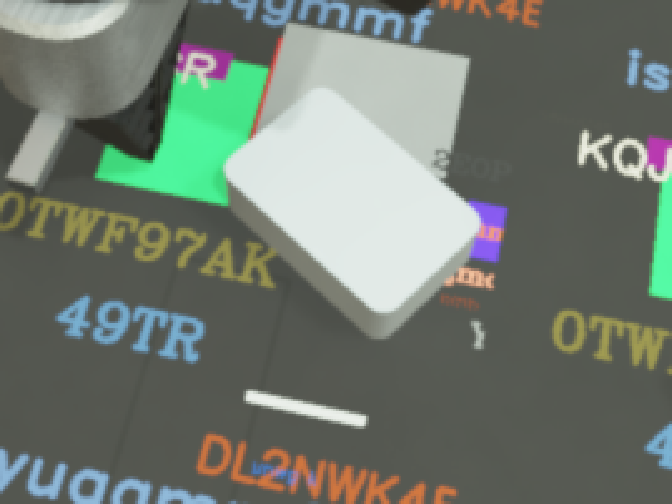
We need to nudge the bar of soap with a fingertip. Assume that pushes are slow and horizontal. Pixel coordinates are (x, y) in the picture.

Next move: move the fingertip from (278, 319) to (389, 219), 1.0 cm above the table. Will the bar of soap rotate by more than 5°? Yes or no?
Yes
